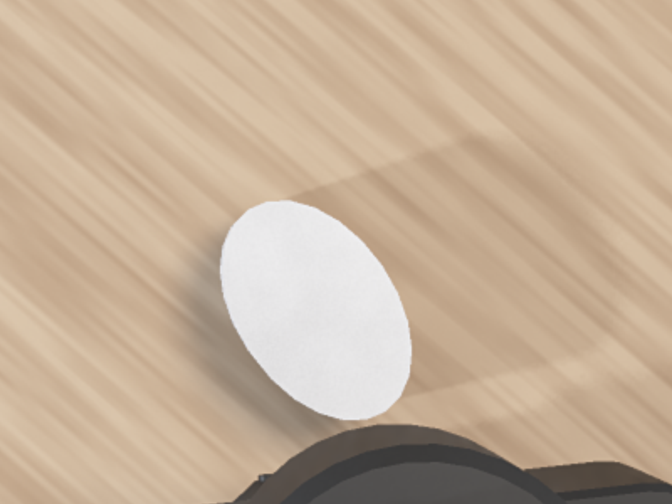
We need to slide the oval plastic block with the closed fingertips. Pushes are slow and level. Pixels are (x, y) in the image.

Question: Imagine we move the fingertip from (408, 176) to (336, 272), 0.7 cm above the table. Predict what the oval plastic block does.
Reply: It slides along with almost no turn.

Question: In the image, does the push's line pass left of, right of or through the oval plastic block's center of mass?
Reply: Through it

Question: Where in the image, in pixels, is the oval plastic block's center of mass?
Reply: (312, 308)

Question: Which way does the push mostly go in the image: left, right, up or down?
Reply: down
